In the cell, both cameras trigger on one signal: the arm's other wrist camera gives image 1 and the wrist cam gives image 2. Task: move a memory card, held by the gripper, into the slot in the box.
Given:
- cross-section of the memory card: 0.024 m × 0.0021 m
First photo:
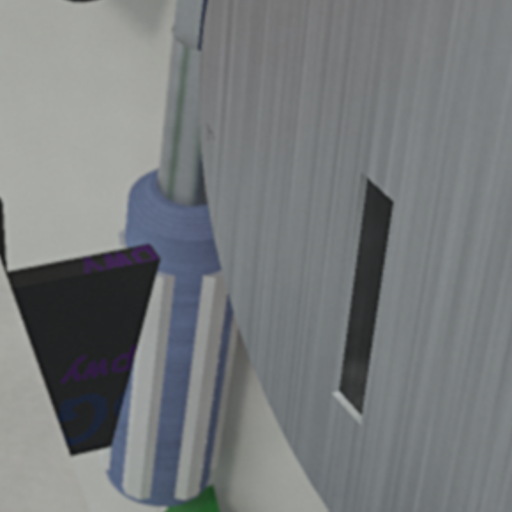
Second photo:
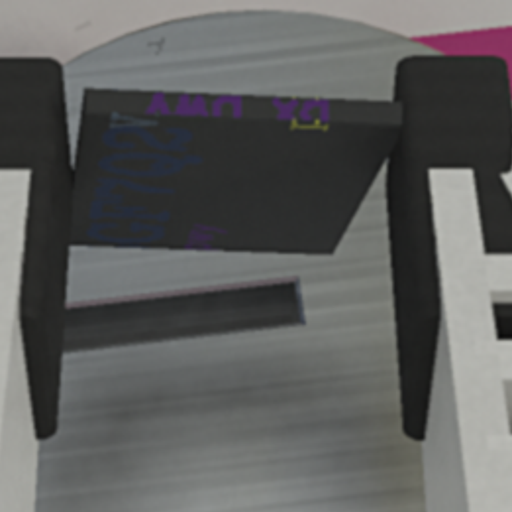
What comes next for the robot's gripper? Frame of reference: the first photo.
Swing the memory card's back end 5° toward the bottom of the picture and 5° further from the camera, pivoting on its leading end. Roll it 7° anticlockwise, as seen from its back end. Move the memory card 2.3 mm toward the bottom of the picture and 2.5 mm further from the camera. Then guide it straight in.
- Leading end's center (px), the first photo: [131, 349]
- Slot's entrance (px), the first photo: [360, 303]
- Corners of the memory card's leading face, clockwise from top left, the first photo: [151, 242], [162, 258], [112, 446], [103, 431]
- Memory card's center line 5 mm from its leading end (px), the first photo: [82, 360]
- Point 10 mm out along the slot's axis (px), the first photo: [268, 333]
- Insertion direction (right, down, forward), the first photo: [0.93, -0.29, 0.21]
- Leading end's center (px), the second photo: [199, 240]
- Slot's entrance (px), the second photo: [169, 315]
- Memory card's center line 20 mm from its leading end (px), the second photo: [226, 162]
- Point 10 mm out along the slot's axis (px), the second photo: [166, 288]
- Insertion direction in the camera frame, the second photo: [0.03, 0.34, 0.94]
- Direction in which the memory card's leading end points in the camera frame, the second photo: [-0.10, 0.35, 0.93]
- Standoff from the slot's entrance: 24.5 mm
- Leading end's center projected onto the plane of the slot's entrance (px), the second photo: [203, 312]
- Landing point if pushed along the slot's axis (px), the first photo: [365, 276]
